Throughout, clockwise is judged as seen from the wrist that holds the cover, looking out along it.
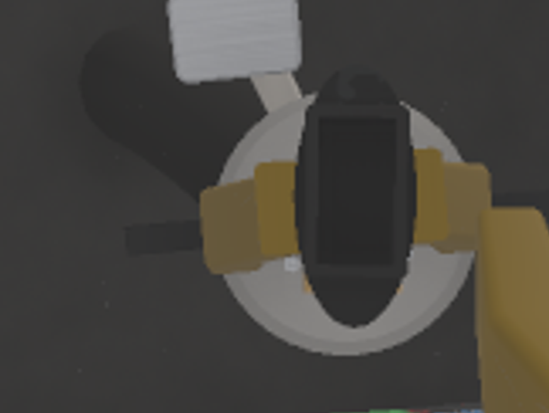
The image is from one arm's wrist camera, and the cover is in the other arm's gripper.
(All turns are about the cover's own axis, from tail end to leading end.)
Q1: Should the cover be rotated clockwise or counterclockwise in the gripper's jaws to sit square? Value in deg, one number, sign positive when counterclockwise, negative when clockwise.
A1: -6
